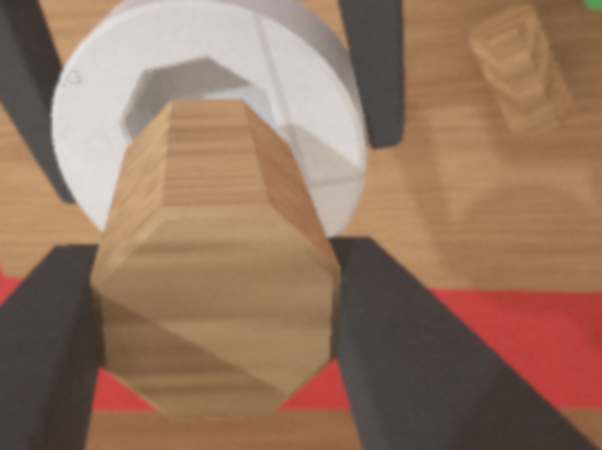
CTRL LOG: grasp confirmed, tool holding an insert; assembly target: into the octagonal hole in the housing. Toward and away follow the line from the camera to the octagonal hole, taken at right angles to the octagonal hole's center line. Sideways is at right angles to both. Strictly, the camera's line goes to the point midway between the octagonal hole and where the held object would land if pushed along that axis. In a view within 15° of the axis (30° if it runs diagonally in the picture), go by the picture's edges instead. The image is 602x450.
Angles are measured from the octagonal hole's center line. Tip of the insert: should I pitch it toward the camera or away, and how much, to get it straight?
Toward, 18°

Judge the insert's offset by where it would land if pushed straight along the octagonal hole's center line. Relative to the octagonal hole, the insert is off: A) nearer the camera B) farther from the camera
A

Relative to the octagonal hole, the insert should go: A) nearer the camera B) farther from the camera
B

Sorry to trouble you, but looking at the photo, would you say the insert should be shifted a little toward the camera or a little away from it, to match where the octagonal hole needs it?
away

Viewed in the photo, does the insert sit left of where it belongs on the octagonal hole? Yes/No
No

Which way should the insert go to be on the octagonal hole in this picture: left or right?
left

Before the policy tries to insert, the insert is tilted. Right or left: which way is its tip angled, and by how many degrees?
Left, 8 degrees

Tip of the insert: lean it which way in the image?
Right
